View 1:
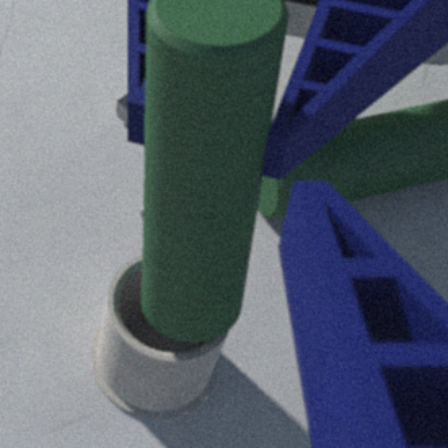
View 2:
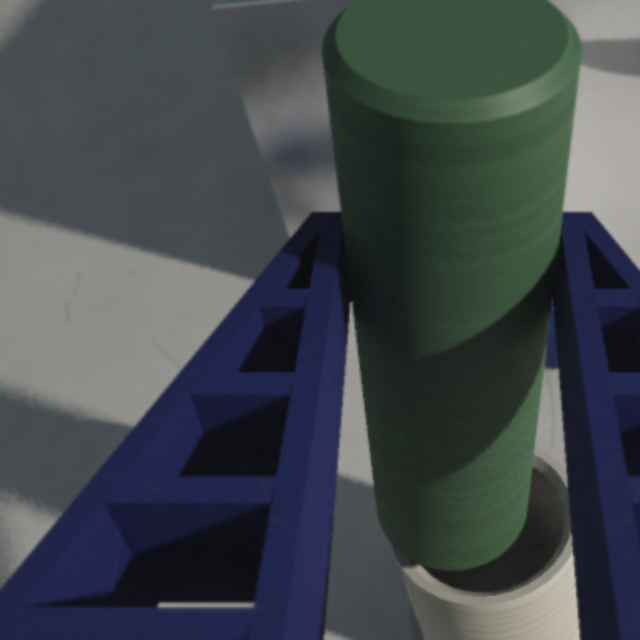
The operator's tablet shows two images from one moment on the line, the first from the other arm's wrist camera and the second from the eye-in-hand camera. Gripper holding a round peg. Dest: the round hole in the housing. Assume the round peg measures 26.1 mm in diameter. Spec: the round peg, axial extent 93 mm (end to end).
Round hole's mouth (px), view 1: (170, 303)
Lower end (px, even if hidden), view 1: (191, 304)
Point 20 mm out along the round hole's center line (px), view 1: (182, 263)
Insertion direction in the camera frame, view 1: [-0.05, 0.53, 0.85]
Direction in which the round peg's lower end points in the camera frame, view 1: [0.05, 0.62, 0.78]
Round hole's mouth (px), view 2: (484, 515)
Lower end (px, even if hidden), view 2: (451, 504)
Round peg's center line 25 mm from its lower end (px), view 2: (451, 421)
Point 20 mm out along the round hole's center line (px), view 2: (469, 445)
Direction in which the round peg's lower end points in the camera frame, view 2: [0.00, 0.67, 0.74]
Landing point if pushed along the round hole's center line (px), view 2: (455, 516)
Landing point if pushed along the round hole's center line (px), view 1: (188, 311)
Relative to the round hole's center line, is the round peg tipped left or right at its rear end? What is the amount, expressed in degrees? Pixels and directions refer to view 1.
8° left
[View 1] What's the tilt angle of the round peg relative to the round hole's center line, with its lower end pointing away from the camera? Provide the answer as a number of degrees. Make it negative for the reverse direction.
-5
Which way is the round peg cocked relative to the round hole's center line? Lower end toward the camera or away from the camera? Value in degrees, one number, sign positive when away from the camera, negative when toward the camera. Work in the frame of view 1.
-5
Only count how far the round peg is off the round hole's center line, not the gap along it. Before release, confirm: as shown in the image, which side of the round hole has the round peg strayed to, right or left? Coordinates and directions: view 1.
Right
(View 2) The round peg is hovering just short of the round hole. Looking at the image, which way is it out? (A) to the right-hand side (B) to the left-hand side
B
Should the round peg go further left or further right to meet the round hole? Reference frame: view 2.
right
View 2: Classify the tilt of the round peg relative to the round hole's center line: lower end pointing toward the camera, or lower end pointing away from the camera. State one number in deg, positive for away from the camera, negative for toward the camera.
6
